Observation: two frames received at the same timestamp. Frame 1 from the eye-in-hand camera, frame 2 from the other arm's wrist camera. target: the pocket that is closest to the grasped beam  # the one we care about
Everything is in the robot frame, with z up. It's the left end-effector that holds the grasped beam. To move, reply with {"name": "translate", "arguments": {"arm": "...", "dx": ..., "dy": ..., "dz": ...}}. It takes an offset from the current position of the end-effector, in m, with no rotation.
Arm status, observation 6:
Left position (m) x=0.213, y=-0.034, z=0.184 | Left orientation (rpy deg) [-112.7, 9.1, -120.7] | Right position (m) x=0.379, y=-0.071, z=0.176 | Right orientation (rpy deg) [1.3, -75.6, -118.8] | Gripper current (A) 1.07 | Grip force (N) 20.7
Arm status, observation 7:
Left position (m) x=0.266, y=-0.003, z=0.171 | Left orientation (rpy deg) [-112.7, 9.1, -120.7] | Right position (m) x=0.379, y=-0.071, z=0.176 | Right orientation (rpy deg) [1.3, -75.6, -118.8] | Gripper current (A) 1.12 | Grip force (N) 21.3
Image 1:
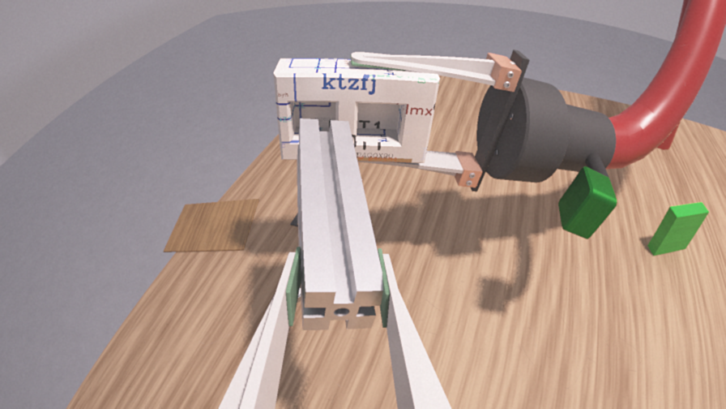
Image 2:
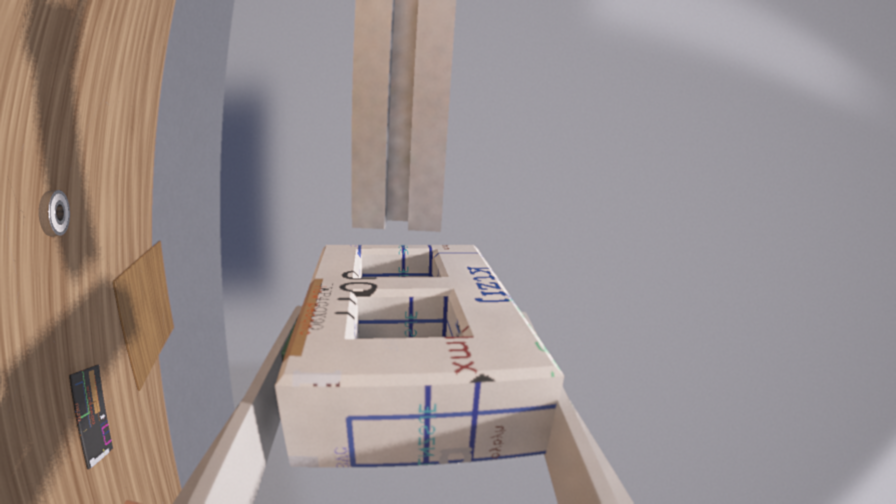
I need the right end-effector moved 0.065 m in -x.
{"name": "translate", "arguments": {"arm": "right", "dx": -0.065, "dy": 0.000, "dz": 0.000}}
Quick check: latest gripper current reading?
1.12 A
